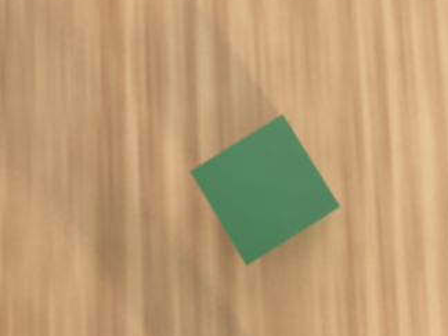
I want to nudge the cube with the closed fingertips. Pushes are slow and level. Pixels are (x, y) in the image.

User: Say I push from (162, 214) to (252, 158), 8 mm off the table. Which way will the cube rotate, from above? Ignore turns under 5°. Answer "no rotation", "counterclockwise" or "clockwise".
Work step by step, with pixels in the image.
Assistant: In the image, it goes mostly right.
The center of mass is at (268, 188).
The push's line passes above the center of mass.
Pushing right, above the center of mass, turns it clockwise.
Answer: clockwise
